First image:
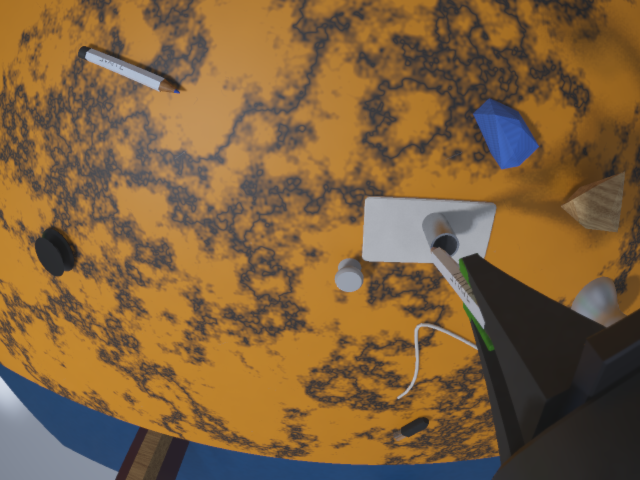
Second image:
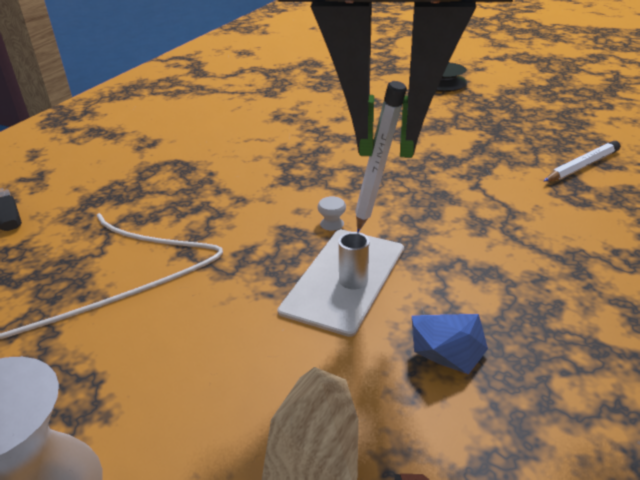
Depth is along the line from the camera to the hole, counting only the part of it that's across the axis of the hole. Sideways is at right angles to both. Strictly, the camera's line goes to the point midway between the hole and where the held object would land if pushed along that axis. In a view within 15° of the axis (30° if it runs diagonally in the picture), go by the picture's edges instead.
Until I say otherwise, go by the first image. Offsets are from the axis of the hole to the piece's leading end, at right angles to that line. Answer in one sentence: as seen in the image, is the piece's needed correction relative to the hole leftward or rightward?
Its needed correction is rightward.
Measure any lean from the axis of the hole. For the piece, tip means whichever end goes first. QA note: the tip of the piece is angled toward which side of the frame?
Left
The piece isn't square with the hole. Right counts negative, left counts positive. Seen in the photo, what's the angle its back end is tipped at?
-9°
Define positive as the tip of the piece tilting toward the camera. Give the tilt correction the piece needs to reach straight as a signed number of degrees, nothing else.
10
